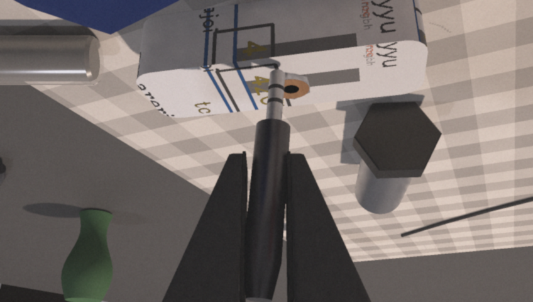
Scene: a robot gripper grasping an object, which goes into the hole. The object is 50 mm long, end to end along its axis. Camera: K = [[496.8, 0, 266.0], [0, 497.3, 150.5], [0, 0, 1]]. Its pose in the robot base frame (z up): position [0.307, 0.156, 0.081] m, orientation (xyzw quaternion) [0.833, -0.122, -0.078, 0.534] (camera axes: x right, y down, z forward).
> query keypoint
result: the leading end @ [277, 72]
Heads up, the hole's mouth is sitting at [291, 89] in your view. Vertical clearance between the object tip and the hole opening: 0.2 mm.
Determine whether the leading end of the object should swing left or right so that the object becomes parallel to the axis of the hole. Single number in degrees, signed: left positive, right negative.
4.5
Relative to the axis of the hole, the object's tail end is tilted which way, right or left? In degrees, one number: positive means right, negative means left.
-4.5
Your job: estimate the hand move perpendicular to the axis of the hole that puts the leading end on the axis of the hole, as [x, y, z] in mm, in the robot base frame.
[1.0, -8.3, 0.0]
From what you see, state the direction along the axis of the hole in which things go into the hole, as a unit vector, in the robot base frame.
[0.00, 0.00, -1.00]
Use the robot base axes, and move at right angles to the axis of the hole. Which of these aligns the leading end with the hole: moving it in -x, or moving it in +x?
+x
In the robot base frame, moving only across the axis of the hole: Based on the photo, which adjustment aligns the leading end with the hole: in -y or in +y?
-y
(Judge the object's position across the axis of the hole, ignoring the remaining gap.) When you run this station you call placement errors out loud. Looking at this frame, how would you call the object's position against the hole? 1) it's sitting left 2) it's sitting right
1
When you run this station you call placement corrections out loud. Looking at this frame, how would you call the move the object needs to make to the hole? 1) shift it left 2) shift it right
2
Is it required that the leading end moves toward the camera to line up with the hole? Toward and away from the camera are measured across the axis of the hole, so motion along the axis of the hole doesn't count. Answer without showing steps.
No
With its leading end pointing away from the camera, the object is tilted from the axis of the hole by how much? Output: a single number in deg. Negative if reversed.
0.4
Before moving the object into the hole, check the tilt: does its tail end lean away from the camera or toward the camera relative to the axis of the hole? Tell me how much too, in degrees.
0.4° toward
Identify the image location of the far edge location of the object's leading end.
[277, 75]
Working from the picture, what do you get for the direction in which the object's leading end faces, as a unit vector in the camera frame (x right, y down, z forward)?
[0.08, -0.90, 0.42]
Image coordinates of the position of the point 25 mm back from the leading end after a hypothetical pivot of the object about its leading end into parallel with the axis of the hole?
[278, 174]
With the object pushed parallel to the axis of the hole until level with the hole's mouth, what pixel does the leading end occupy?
[277, 71]
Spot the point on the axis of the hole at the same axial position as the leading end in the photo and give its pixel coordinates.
[291, 90]
